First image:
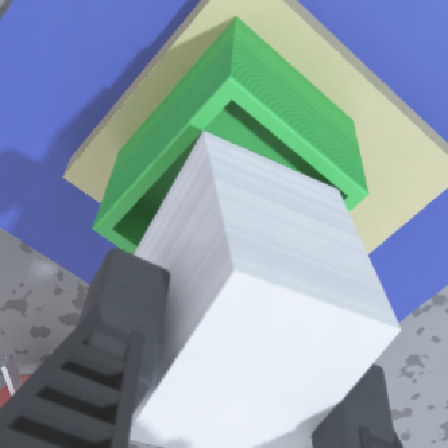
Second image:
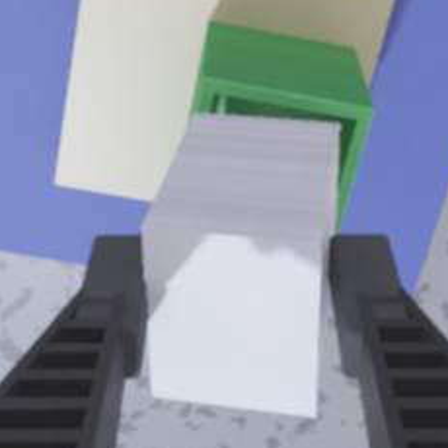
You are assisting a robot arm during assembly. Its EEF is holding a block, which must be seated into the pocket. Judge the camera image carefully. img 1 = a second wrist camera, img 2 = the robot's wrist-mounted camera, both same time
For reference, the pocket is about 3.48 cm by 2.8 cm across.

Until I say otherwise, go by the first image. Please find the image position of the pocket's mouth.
[228, 213]
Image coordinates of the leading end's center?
[226, 236]
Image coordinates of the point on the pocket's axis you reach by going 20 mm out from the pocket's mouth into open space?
[223, 276]
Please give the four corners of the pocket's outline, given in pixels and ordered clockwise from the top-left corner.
[231, 98], [348, 196], [225, 307], [111, 229]
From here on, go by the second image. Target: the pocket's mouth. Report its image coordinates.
[267, 184]
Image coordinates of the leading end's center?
[265, 195]
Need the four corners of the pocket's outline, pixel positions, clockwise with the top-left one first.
[213, 93], [357, 119], [315, 268], [181, 245]
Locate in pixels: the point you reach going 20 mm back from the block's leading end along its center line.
[248, 258]
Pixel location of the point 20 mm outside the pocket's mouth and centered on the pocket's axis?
[270, 241]
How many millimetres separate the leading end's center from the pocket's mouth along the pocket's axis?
6.0 mm
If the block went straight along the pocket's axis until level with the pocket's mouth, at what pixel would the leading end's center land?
[264, 179]
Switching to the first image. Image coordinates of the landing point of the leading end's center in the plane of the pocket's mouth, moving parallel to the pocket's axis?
[227, 218]
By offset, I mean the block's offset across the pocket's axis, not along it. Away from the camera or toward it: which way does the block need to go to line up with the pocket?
toward
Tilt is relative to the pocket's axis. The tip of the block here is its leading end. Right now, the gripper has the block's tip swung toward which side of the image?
Left
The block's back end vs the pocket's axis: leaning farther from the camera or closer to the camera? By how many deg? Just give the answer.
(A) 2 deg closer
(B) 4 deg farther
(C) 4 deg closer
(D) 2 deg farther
D
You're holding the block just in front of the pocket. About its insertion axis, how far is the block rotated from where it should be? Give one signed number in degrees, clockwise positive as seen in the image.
-12°
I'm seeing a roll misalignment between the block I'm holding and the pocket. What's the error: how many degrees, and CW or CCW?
12° CCW
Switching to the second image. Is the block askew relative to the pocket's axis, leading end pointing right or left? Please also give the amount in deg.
10 deg right
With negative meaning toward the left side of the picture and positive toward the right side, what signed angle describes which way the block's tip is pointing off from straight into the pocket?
+10°
